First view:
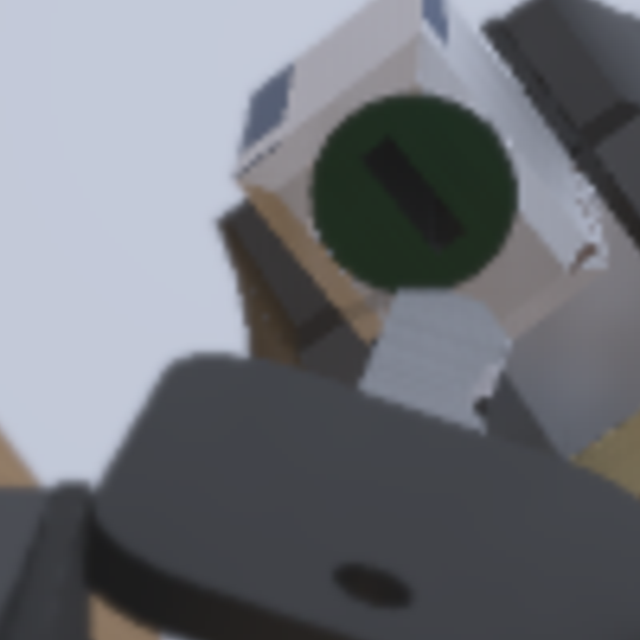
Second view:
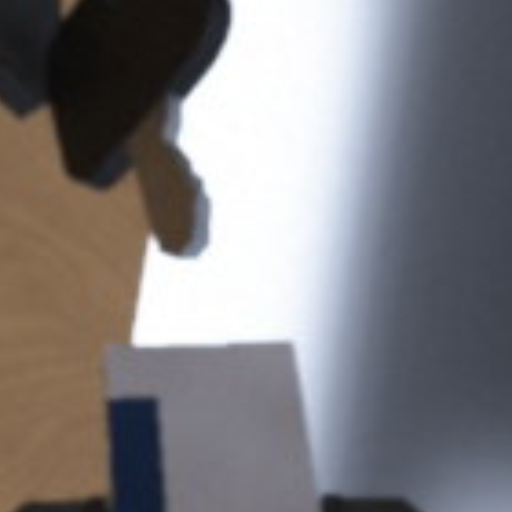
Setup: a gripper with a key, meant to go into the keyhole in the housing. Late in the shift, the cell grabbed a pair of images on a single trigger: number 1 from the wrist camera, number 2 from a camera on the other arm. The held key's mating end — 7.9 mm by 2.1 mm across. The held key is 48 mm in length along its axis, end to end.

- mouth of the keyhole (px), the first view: [413, 195]
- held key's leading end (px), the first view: [460, 312]
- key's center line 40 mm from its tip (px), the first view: [371, 590]
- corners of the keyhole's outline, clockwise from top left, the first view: [359, 158], [389, 135], [467, 231], [437, 254]
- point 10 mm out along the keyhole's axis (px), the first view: [413, 233]
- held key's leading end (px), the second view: [195, 250]
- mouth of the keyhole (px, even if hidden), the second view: [204, 417]
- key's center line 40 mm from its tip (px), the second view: [123, 14]
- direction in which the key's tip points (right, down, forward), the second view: [0.23, 0.68, -0.70]
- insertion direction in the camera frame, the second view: [0.10, 0.71, -0.70]
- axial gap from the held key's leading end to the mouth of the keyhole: 17.6 mm
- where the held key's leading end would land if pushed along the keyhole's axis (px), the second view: [210, 388]
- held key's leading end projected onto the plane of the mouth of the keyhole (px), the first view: [455, 238]

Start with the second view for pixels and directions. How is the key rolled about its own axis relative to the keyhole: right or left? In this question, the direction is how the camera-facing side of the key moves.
right

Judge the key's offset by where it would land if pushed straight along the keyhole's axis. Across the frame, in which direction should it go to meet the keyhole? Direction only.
left

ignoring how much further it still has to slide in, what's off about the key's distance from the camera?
it's too close

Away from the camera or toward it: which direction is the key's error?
Toward the camera.

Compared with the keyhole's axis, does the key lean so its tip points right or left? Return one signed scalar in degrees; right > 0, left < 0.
8

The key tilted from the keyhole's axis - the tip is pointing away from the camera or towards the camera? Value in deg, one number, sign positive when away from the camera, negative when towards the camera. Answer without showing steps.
-1

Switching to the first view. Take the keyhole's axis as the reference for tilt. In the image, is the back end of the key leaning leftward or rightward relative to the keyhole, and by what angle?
Leftward, 7°

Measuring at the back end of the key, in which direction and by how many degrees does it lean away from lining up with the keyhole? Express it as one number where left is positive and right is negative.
+7°
